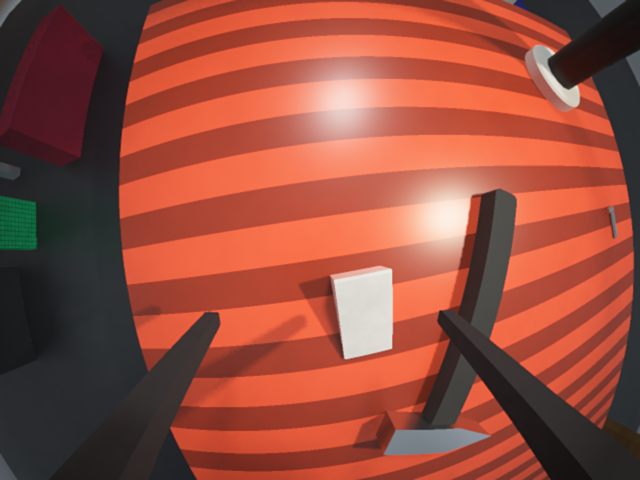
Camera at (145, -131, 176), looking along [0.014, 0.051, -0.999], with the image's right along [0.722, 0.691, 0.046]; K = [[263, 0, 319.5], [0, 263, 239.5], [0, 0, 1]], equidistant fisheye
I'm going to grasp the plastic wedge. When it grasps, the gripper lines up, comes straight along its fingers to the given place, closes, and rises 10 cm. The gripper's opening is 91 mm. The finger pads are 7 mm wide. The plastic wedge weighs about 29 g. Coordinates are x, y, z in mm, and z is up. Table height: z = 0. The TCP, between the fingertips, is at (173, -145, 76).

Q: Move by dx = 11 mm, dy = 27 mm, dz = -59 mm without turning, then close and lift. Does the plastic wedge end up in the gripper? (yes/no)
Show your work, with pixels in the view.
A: Open fingertips: (292, 274) and (431, 273)
Their height above the table: 17 mm
Way in: clear.
The fingers overlap it by 11 mm from their tips.
Width at the pads: 35 mm
Once gripped, the pads press on it head-on.
Weight: about 29 g
Center of mass: (363, 305)
The pads can hold that.
Answer: yes
